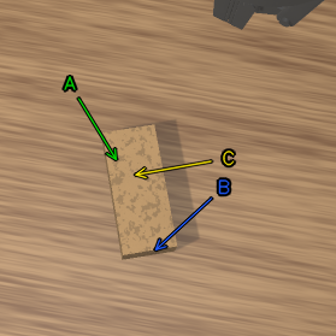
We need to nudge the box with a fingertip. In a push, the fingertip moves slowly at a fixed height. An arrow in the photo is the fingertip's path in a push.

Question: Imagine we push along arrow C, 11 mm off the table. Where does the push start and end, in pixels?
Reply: From [211, 161] to [136, 174]

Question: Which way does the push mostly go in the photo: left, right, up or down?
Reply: left

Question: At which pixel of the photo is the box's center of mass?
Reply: [138, 191]

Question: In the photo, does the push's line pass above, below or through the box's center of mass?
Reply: Above it

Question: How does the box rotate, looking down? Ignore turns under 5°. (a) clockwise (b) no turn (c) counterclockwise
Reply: c
